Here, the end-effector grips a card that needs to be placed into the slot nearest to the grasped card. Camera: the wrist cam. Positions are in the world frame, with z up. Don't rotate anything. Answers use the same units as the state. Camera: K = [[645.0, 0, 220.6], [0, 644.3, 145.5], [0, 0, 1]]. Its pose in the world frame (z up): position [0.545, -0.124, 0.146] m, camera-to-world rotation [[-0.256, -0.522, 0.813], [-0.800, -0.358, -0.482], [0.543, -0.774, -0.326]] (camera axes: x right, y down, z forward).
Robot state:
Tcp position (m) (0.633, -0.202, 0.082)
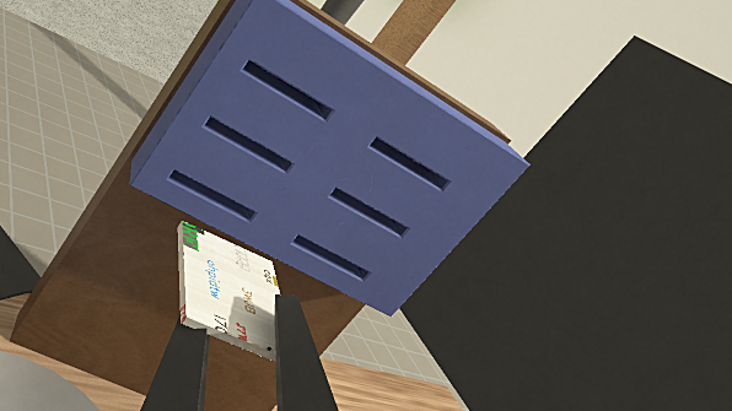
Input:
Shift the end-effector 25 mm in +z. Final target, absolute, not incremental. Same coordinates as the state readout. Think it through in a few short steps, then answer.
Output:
Now at (0.633, -0.202, 0.082)
Move by (0.000, 0.000, 0.025)
x: 0.633 + 0.000 = 0.633
y: -0.202 + 0.000 = -0.202
z: 0.082 + 0.025 = 0.107
Answer: (0.633, -0.202, 0.107)

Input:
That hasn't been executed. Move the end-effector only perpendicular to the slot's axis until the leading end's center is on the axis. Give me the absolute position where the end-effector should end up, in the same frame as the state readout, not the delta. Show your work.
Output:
Now at (0.633, -0.202, 0.082)
Move by (0.000, 0.002, 0.000)
x: 0.633 + 0.000 = 0.633
y: -0.202 + 0.002 = -0.200
z: 0.082 + 0.000 = 0.082
Answer: (0.633, -0.200, 0.082)
